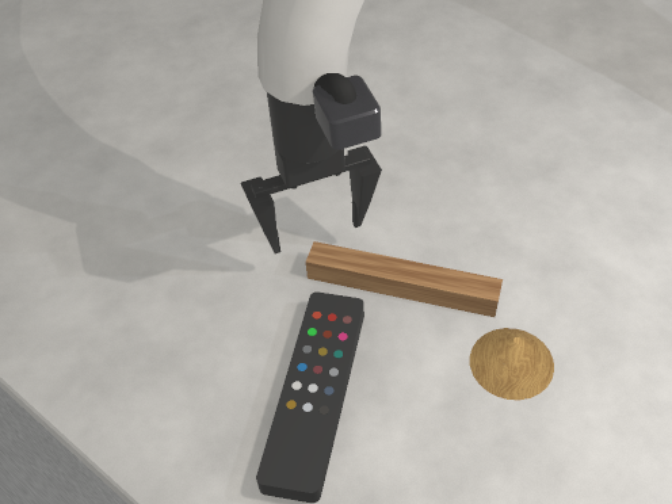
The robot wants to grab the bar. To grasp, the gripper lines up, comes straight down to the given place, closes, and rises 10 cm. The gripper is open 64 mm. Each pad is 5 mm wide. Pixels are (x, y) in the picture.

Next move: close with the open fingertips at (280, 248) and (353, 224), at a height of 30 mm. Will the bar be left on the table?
Yes
